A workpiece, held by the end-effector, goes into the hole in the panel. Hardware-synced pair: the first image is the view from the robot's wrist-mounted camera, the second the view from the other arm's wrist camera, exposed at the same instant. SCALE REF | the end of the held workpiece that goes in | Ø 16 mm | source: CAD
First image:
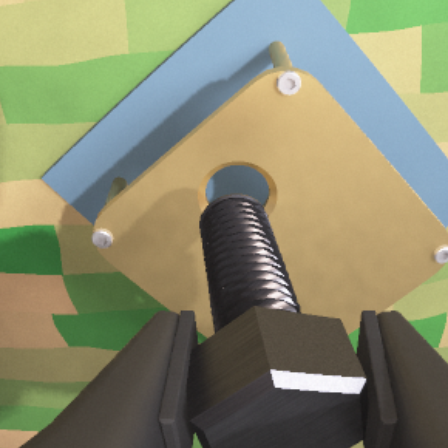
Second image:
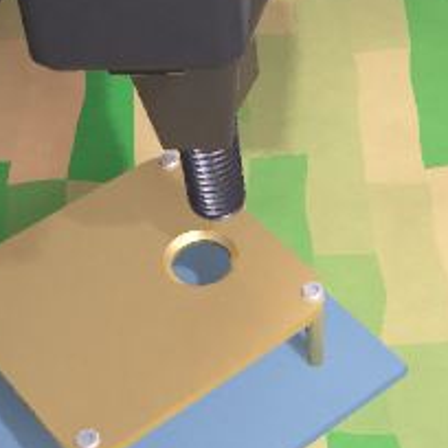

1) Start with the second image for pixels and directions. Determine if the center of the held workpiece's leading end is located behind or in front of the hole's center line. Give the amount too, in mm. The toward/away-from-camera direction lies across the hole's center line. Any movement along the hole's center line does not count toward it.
behind, 0.3 mm
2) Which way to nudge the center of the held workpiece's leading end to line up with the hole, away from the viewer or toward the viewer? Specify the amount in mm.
toward, 0.3 mm
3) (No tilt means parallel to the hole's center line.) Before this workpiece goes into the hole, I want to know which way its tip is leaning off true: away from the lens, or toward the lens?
Away from the lens
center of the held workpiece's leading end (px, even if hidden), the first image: x=233, y=221
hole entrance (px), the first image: x=237, y=196
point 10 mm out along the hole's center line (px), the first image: x=238, y=216
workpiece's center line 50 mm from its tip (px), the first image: x=275, y=391
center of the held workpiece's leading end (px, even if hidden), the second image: x=217, y=198
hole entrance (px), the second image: x=200, y=258
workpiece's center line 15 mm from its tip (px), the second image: x=211, y=162
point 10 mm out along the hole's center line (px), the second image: x=197, y=234
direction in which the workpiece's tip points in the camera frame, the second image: [0.04, 0.53, 0.85]
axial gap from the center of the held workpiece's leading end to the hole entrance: 22.5 mm
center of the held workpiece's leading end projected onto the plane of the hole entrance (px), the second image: x=224, y=254
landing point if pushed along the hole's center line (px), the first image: x=231, y=175
